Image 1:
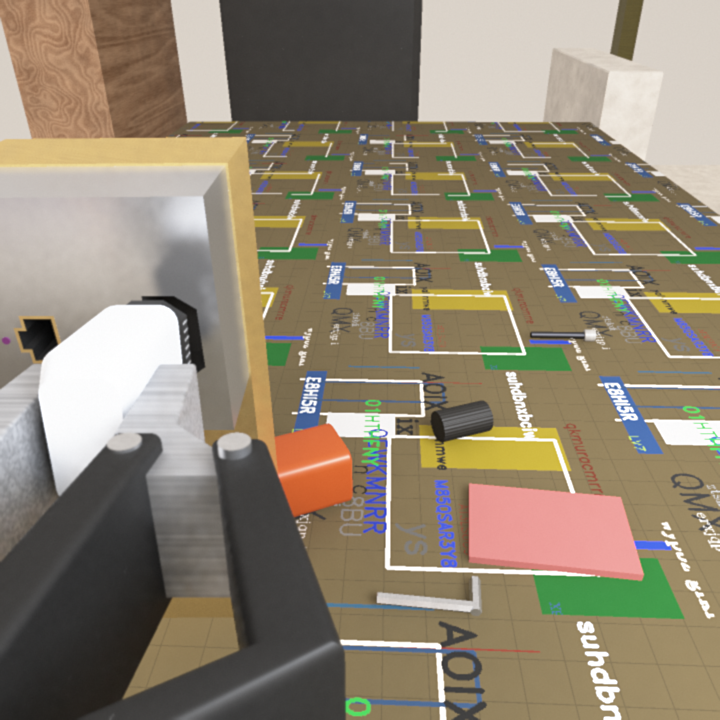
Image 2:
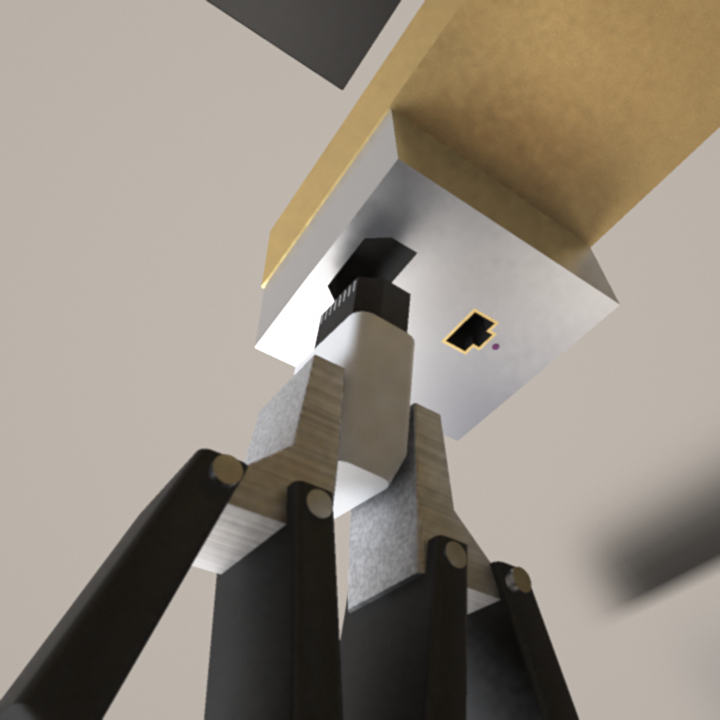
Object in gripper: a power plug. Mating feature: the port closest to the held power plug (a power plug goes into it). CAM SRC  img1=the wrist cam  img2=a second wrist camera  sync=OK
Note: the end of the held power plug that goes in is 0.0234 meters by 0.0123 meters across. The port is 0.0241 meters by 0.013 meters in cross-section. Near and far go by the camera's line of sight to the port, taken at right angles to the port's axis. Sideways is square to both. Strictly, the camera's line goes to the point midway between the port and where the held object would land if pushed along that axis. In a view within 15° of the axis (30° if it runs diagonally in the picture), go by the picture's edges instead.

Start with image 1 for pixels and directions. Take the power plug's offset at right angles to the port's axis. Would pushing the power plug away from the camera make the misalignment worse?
No
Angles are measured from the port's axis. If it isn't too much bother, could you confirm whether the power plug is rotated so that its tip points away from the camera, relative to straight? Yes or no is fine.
Yes
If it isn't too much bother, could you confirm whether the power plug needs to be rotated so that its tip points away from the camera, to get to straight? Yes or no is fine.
No
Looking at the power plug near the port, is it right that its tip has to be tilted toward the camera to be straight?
Yes
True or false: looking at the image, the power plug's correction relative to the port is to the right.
True
